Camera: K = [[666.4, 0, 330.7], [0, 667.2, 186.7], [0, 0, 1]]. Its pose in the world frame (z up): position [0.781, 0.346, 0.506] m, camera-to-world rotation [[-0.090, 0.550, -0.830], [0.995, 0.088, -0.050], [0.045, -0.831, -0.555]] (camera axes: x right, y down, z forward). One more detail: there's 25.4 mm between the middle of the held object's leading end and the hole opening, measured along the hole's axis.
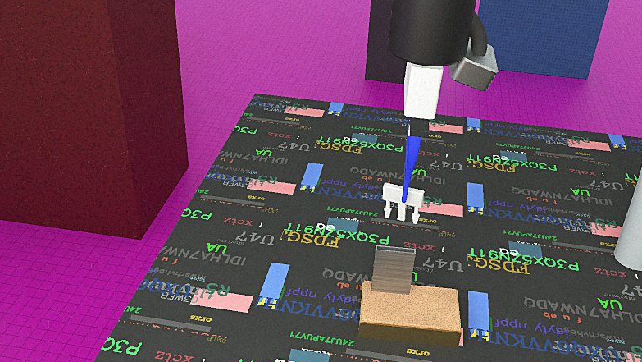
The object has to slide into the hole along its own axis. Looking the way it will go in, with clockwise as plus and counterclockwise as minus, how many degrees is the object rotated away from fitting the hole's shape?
+15.5°
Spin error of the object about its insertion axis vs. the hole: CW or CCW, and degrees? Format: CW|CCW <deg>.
CW 15.5
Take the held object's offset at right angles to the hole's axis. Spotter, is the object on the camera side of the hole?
No
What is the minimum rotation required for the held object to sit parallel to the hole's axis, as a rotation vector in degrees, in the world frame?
[-3, -1, 0]
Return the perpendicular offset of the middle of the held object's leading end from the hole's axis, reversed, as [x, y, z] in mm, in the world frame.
[17.4, -3.2, 0.0]
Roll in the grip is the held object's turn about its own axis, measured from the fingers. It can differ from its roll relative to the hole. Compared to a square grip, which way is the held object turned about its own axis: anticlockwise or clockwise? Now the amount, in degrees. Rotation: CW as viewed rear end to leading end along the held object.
15.6° clockwise
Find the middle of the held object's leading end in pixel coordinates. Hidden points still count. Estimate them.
(401, 219)
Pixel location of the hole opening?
(395, 249)
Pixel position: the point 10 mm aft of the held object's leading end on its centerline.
(401, 211)
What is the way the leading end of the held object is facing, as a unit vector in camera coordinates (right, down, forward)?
[0.00, 0.82, 0.57]
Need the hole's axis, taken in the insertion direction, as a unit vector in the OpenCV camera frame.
[-0.05, 0.83, 0.56]
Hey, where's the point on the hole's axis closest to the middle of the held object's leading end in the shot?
(398, 229)
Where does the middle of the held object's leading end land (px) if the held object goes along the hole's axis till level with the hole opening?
(398, 239)
